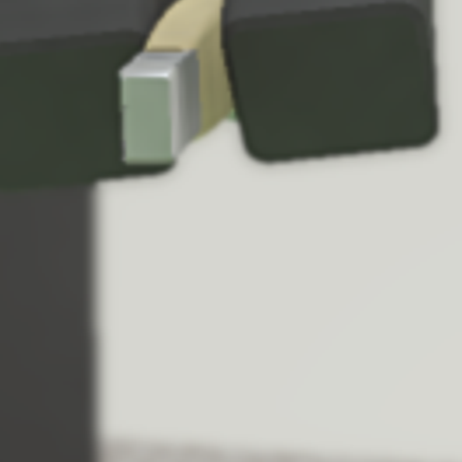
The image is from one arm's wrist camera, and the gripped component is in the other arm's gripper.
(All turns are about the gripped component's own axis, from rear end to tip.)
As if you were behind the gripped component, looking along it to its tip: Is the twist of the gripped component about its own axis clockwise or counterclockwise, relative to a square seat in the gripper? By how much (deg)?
6 degrees counterclockwise
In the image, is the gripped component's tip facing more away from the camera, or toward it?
toward
